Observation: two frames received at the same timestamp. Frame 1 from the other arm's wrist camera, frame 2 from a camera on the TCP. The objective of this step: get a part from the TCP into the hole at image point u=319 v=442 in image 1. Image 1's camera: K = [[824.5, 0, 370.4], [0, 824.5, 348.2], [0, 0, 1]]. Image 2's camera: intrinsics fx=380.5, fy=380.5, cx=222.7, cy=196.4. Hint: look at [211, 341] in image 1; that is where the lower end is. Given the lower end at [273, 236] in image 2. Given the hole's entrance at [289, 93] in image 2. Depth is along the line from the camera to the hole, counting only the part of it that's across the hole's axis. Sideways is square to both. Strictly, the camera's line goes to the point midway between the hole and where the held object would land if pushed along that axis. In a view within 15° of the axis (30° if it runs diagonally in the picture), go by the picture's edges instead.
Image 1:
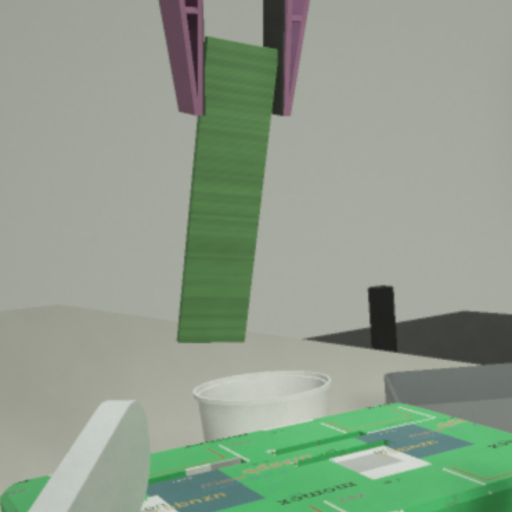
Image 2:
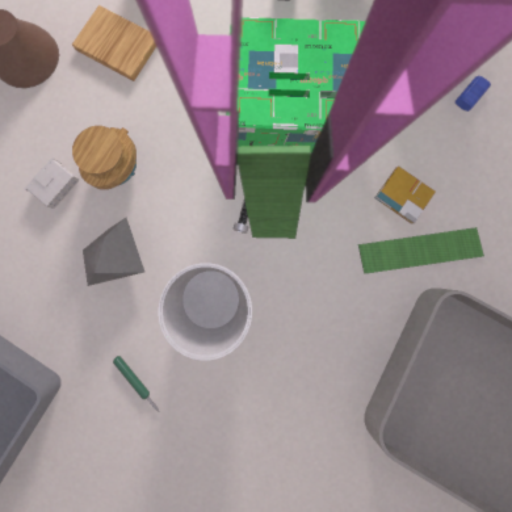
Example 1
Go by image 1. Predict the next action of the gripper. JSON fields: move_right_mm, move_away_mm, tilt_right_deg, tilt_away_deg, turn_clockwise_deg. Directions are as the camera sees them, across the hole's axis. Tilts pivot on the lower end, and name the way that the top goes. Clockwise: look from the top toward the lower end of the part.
{"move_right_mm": 28.4, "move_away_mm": -89.4, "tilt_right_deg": -11, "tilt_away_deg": 9, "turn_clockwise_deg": 0}
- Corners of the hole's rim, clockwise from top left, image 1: [267, 451], [359, 430], [368, 433], [275, 455]
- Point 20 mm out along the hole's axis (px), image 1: [313, 363]
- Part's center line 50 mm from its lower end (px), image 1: [226, 198]
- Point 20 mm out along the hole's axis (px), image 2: [294, 78]
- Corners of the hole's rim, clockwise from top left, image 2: [268, 89], [309, 90], [309, 97], [268, 96]
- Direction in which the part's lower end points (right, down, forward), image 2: [0.13, 0.38, 0.92]
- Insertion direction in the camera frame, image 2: [0.01, 0.17, 0.99]
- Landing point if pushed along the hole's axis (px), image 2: [271, 237]
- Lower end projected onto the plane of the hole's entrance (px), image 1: [215, 383]
